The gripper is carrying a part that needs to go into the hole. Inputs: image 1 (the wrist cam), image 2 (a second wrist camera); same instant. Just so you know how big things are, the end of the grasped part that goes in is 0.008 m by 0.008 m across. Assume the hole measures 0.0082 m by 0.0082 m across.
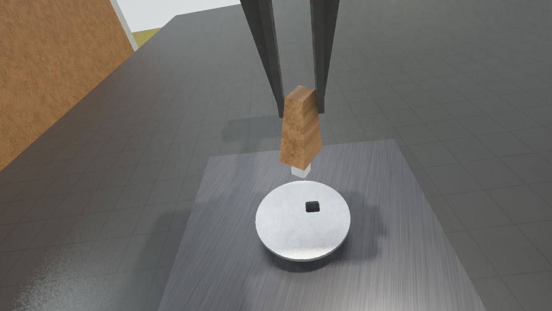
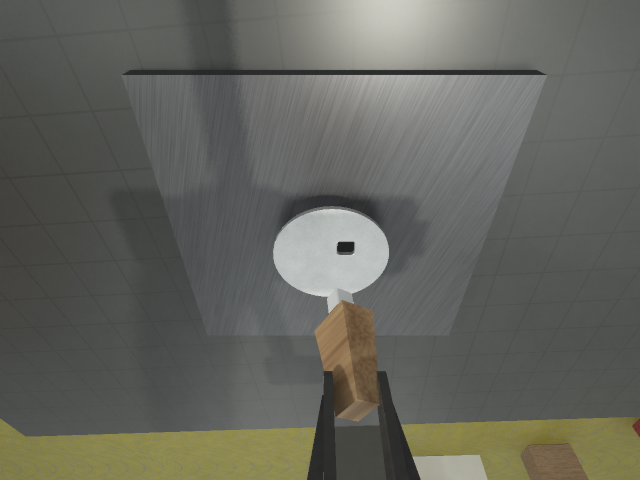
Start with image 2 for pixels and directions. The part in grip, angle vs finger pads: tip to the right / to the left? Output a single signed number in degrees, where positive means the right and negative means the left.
-4

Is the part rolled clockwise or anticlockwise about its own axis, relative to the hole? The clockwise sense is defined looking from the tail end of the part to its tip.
clockwise

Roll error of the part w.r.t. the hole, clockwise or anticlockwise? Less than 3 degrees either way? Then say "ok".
clockwise

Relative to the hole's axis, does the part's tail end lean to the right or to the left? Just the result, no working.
right

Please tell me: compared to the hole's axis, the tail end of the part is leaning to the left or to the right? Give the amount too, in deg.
right, 4 degrees

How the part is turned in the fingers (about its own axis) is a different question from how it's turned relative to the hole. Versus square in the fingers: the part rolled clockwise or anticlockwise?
clockwise

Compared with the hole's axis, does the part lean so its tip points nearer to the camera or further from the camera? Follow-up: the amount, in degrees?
nearer, 1 degree
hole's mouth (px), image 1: (312, 206)
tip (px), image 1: (301, 171)
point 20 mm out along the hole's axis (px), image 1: (310, 183)
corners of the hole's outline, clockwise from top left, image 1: (305, 201), (318, 200), (320, 211), (306, 212)
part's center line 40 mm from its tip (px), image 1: (300, 105)
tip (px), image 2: (339, 296)
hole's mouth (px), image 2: (345, 248)
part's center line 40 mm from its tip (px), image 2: (354, 391)
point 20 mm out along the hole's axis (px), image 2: (348, 278)
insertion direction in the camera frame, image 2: [0.00, -0.62, 0.78]
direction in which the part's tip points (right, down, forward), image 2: [-0.08, -0.63, 0.78]
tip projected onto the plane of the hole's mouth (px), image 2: (336, 249)
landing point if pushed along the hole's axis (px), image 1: (305, 207)
